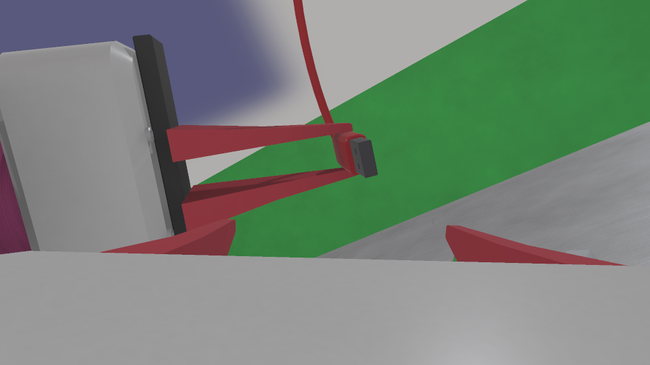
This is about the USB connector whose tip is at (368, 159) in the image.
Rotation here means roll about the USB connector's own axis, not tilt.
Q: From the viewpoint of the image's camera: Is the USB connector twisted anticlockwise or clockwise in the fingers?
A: Anticlockwise

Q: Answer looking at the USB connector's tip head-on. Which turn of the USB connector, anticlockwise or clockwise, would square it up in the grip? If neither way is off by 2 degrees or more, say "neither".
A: Clockwise

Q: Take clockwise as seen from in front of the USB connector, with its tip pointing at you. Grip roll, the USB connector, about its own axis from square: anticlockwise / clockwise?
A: Anticlockwise
